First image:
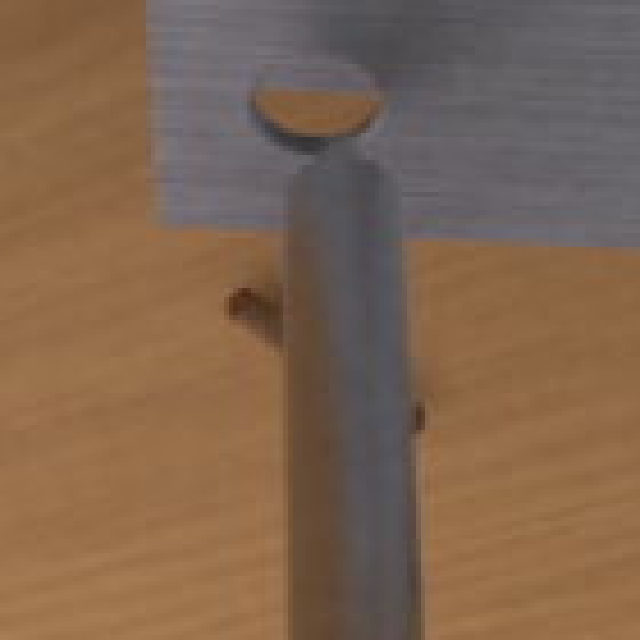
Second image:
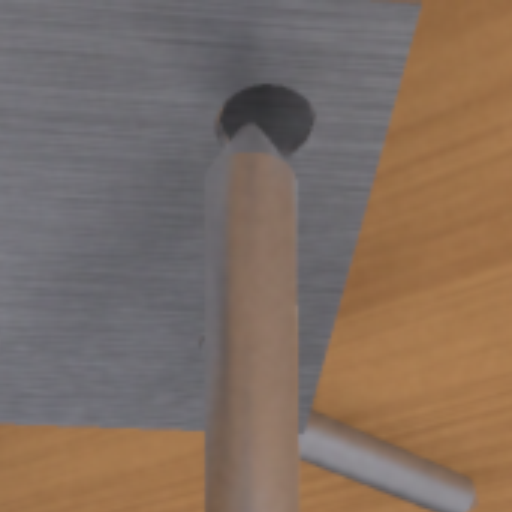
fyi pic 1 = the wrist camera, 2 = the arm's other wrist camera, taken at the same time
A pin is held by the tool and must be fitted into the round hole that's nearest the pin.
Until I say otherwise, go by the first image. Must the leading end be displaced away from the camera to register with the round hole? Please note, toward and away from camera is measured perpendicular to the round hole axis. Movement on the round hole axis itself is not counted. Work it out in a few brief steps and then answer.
The first image: leading end at (340, 151), round hole at (317, 107)
The second image: leading end at (250, 131), round hole at (266, 127)
Let g be the gap along the axis, d the offset away from the first image's camera, and s the offset to the right in the first image
s ≈ 2.0 mm
In the first image it looks 3.6 mm out along the axis: 0.76 g + 0.65 d - 0.01 s = 3.6
In the second image it looks 0.3 mm out along the axis: 0.71 g - 0.7 d - 0.03 s = 0.3
Solving: g = 2.8 mm, d = 2.3 mm
=> no
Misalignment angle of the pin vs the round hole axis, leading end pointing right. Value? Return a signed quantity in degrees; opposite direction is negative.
-1
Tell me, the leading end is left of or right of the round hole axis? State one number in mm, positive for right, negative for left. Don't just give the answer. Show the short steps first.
Leading end at (340, 151), round hole at (317, 107)
Gap along the axis ≈ 2.8 mm
Pushed straight in, it lands at (339, 125)
Its miss has a component of 22.5 px right
Scale that way ≈ 11.06 px/mm
Offset = 22.5 / 11.06 = 2.0 mm
=> +2.0
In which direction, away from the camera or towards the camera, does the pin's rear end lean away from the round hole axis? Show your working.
If it were straight, the pin would be seen about 51° from end-on
It's seen about 43° from end-on
Its rear end leans 51 - 43 = 8° towards the camera, so its leading end points away from the camera
=> towards
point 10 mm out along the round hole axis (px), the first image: (318, 203)
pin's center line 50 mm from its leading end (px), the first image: (355, 625)
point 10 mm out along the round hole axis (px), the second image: (267, 196)
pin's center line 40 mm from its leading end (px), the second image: (251, 454)
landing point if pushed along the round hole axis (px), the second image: (249, 112)
